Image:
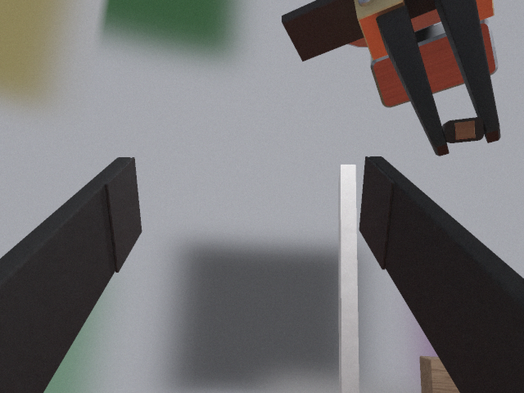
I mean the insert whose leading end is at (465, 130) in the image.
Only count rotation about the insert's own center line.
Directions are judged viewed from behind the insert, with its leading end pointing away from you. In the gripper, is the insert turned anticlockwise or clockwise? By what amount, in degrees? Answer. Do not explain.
anticlockwise, 11°
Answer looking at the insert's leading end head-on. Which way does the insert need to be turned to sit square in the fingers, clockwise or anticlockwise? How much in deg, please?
anticlockwise, 11°
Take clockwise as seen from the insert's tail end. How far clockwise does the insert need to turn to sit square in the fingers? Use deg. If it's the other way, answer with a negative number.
+11
